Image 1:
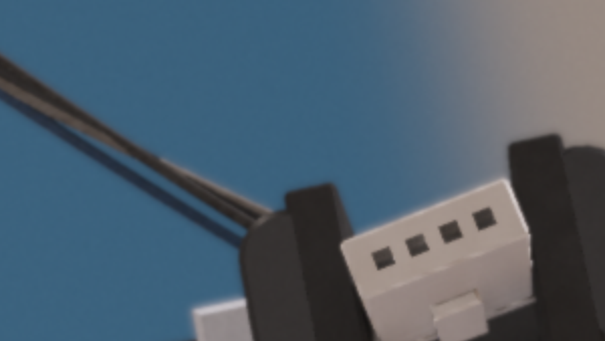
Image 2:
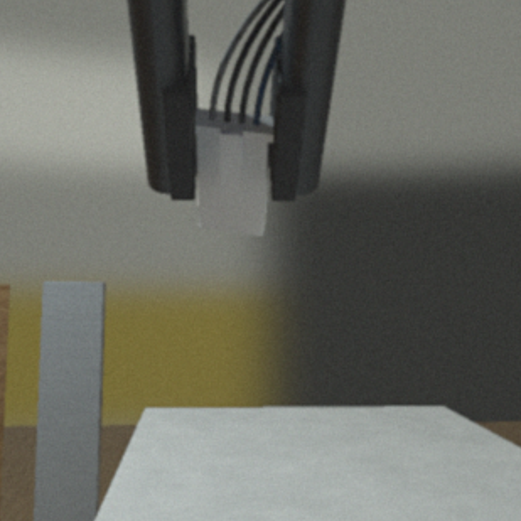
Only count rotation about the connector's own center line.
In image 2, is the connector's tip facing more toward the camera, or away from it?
Away
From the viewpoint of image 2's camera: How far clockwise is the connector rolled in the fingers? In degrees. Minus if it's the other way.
10
